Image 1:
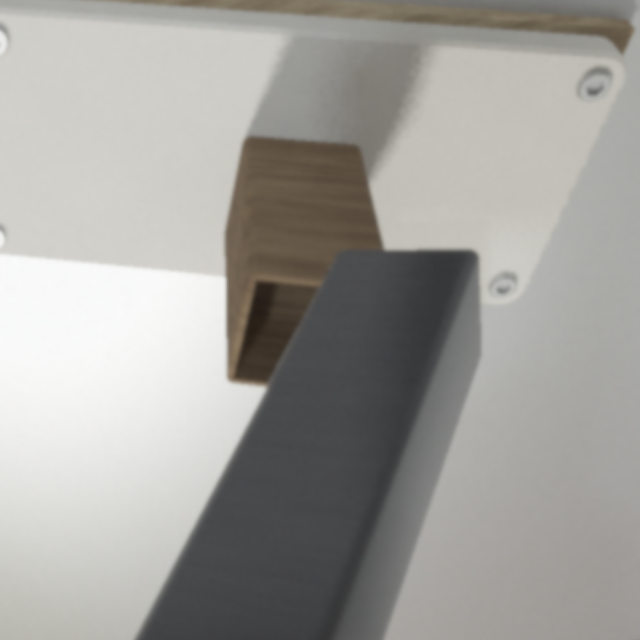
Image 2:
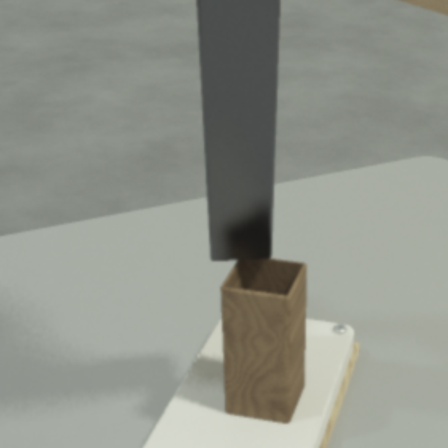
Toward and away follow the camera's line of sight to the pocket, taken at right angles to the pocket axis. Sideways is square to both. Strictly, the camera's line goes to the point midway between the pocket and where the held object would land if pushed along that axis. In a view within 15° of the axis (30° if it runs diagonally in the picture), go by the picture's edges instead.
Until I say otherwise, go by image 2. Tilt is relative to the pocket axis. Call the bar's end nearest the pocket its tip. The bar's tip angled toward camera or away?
away
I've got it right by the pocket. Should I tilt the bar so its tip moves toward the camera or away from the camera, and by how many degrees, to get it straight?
Tip toward the camera, 21°
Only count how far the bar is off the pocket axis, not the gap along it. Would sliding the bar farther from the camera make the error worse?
Yes
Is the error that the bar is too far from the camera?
Yes
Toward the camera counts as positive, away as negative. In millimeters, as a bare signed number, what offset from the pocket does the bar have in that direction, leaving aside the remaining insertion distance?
-15
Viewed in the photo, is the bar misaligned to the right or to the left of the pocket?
Left
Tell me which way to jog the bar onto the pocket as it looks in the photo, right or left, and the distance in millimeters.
Right, 8 millimeters
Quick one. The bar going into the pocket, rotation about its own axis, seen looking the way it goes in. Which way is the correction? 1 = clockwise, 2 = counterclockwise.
1
